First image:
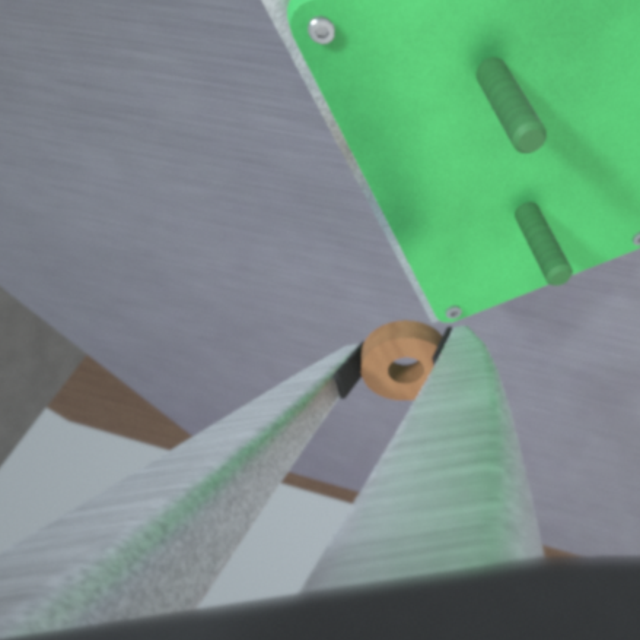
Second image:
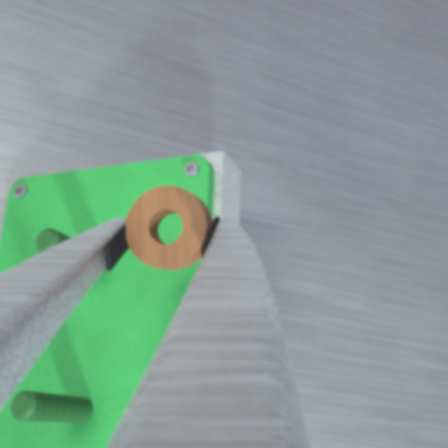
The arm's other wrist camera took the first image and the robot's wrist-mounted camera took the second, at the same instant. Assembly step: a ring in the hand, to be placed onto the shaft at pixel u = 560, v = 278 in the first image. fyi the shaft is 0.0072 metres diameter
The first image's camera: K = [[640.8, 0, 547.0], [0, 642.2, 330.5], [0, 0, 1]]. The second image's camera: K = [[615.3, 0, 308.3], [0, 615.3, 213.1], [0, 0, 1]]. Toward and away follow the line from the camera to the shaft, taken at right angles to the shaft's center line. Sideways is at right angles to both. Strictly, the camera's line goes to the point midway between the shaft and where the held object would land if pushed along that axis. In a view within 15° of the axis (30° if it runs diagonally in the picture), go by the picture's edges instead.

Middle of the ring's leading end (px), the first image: [405, 351]
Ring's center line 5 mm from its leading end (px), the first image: [405, 366]
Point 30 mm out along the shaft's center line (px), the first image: [609, 372]
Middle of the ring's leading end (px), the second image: [174, 229]
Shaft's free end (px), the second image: [44, 239]
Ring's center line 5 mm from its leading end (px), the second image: [167, 227]
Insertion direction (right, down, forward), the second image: [0.25, 0.34, 0.91]
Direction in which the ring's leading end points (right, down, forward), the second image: [0.12, 0.14, 0.98]
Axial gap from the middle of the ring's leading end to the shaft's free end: 6 mm
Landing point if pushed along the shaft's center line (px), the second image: [185, 237]
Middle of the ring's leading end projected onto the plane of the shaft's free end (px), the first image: [399, 332]
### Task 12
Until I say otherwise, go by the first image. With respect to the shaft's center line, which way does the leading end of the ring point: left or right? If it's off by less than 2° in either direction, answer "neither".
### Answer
Right
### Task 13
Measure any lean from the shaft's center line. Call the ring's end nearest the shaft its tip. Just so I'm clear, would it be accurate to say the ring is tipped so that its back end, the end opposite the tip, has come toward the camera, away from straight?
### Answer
Yes
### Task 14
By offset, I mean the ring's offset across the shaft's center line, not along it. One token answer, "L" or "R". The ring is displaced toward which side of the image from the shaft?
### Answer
L
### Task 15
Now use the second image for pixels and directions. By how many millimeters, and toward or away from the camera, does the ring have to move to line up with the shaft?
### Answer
37 mm away from the camera.
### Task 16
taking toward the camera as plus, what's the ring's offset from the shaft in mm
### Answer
+37 mm
